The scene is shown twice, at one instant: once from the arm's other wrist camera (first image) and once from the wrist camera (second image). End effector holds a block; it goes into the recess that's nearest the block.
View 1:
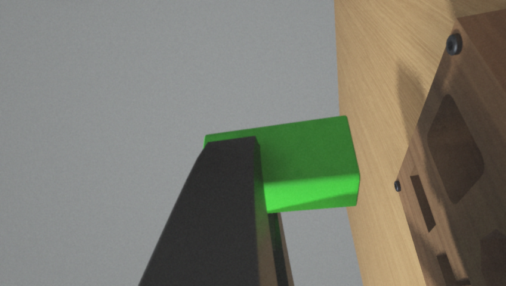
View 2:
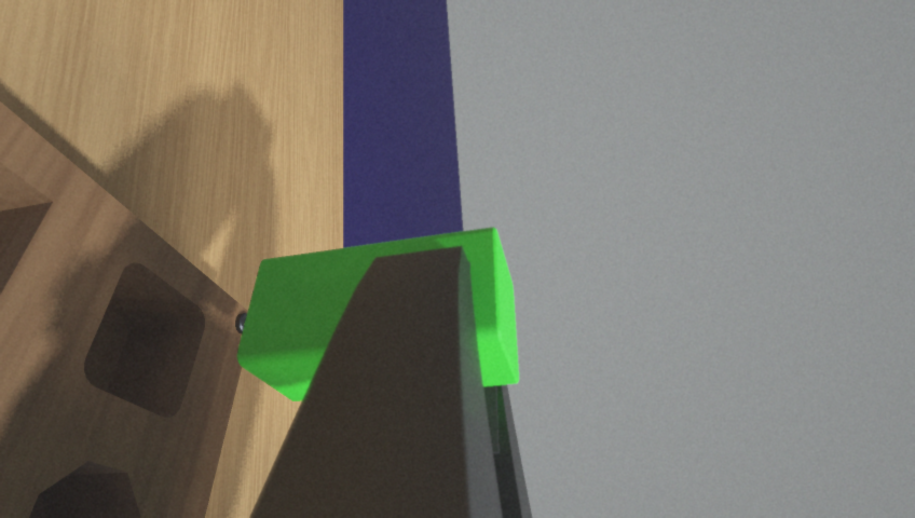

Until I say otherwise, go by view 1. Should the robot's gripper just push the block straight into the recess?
Yes. It's lined up and straight, so guide it straight in.
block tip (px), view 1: (351, 161)
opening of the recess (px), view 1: (450, 150)
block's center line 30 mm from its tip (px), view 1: (273, 170)
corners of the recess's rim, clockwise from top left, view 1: (447, 87), (488, 168), (452, 208), (425, 138)
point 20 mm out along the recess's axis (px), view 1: (390, 156)
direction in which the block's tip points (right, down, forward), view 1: [0.97, -0.13, -0.19]
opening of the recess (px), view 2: (153, 341)
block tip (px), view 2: (278, 331)
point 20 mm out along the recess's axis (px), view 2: (224, 333)
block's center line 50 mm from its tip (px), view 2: (484, 309)
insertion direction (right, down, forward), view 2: [-0.97, 0.13, 0.19]
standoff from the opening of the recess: 34.1 mm
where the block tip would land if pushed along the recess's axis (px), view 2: (155, 345)
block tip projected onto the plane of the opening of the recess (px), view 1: (451, 150)
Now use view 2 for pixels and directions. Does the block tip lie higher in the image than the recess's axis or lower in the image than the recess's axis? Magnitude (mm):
lower, 1.0 mm
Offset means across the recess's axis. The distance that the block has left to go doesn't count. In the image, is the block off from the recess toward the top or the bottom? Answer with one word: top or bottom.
bottom
